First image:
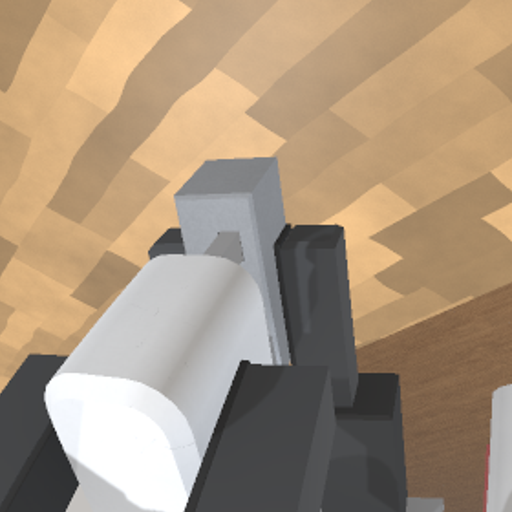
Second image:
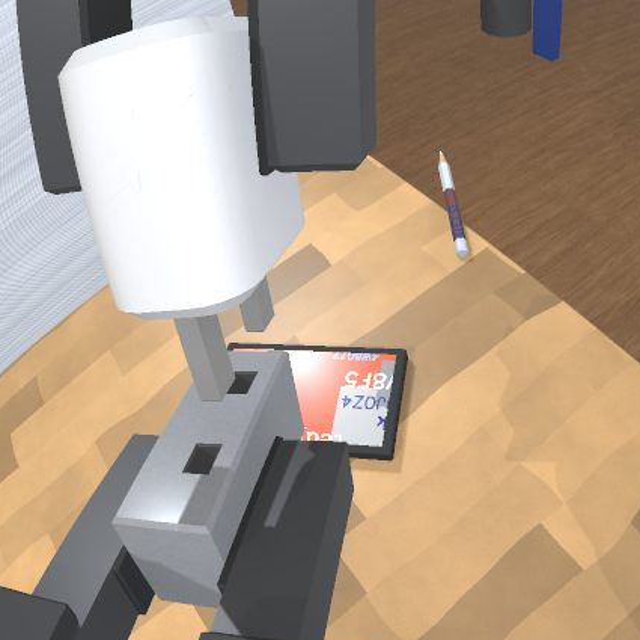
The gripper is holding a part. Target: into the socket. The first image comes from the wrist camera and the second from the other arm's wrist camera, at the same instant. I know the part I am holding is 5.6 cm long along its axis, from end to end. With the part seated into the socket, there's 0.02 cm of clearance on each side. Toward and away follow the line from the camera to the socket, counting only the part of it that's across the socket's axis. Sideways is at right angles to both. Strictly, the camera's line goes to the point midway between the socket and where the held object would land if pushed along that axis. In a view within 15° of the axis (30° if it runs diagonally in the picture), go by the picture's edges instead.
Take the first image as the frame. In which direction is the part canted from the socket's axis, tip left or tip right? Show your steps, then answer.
Tip at (240, 290)
50 mm back along its center line: (143, 456)
If it were straight, that would be at (155, 459)
The difference has a component of 12.4 px left
At about 6.37 px/mm, that's 12.4 / 6.37 = 1.9 mm
Its back end leans asin(1.9 / 50) = 2° that way, so its tip points right
Answer: Right
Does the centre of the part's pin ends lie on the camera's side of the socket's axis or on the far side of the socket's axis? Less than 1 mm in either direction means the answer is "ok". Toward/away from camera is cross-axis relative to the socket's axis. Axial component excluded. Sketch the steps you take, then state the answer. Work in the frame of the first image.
The first image: tip at (240, 290), socket at (239, 289)
The second image: tip at (241, 355), socket at (222, 417)
Let g be the gap along the axis, d the offset away from the first image's camera, and s the offset to the right in the first image
s ≈ 0.3 mm
In the first image it looks 0.1 mm out along the axis: 0.59 g + 0.8 d = 0.1
In the second image it looks 9.5 mm out along the axis: 0.82 g - 0.25 d - 0.52 s = 9.5
Solving: g = 9.6 mm, d = -7.0 mm
Answer: Camera's side
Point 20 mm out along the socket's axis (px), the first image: (212, 340)
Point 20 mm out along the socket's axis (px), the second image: (195, 321)
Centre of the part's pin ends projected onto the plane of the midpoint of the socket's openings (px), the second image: (252, 398)
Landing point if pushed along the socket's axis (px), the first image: (252, 267)
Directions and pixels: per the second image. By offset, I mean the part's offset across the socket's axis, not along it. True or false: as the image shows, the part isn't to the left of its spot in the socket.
True
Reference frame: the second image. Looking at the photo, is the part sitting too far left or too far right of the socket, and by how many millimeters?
Too far right, 6.4 mm
